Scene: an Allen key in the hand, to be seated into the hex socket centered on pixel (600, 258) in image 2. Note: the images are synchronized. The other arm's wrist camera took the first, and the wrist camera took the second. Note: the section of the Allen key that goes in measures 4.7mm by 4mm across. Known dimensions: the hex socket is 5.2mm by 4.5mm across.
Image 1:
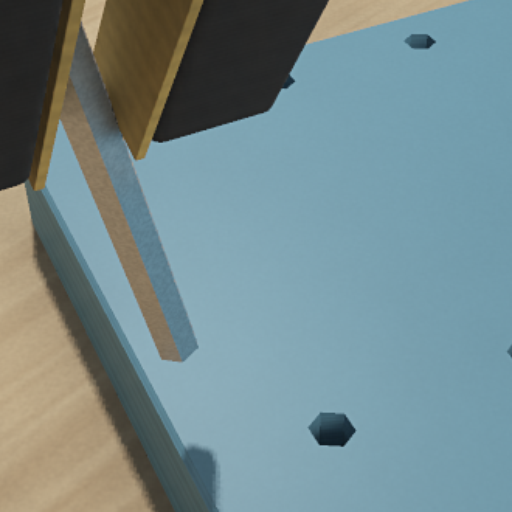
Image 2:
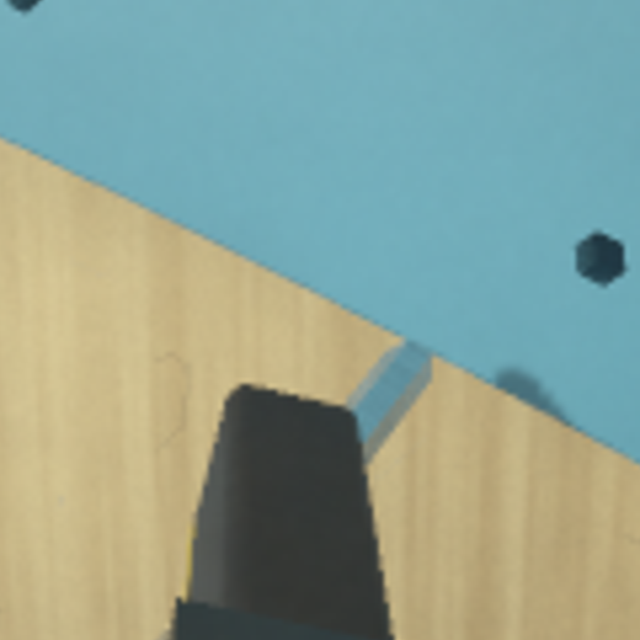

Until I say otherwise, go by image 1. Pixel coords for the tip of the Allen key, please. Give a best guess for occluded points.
(178, 346)
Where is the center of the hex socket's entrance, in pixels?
(332, 429)
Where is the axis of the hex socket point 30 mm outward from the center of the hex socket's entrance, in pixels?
(344, 213)
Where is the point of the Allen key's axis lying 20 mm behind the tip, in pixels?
(131, 226)
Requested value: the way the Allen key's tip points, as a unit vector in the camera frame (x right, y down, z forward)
[0.19, 0.60, 0.78]
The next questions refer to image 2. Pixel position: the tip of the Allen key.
(410, 362)
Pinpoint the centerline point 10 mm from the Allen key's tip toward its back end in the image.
(368, 417)
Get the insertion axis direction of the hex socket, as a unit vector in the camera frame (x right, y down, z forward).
[0.38, -0.41, 0.83]
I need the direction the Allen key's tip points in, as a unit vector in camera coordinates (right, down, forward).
[0.35, -0.61, 0.71]
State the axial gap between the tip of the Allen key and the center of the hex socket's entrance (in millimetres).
10
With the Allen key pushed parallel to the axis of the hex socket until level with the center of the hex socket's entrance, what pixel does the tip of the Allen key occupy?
(451, 337)
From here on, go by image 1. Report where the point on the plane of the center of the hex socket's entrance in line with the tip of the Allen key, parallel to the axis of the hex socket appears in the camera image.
(183, 407)
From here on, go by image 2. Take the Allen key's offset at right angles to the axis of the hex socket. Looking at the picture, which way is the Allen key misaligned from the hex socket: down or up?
Down
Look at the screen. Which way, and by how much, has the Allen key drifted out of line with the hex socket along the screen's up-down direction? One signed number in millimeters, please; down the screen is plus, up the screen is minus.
+9 mm
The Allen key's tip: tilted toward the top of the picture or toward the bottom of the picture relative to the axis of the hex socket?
up
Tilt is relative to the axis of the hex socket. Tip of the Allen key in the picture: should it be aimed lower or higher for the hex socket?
lower
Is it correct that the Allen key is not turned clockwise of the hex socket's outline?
No
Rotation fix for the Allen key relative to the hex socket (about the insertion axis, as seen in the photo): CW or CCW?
CCW
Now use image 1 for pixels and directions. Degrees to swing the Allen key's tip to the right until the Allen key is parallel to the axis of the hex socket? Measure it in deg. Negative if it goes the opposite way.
-8
